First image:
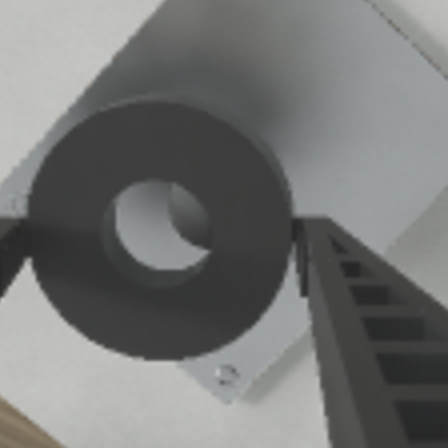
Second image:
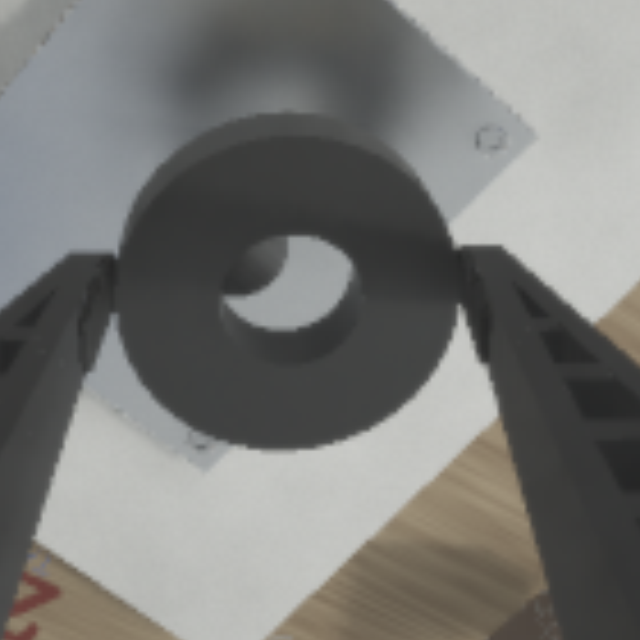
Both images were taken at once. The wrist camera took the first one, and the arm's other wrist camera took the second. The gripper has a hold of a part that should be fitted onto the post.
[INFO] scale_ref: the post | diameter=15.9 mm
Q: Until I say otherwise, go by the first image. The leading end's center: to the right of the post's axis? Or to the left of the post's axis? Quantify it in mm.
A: 7.4 mm left

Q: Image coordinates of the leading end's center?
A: (167, 219)

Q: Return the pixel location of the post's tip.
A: (212, 207)

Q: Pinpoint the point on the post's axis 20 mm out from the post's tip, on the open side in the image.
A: (209, 237)

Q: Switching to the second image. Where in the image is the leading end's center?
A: (284, 268)

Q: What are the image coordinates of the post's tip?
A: (231, 245)

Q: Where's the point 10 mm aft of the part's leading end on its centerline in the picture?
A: (291, 299)

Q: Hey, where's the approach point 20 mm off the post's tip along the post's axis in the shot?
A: (222, 300)

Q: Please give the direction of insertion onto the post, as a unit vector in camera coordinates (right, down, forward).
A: [-0.05, -0.36, 0.93]

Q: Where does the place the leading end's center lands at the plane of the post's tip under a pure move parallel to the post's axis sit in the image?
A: (285, 245)

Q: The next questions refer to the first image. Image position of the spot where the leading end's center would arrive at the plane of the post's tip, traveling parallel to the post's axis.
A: (170, 206)
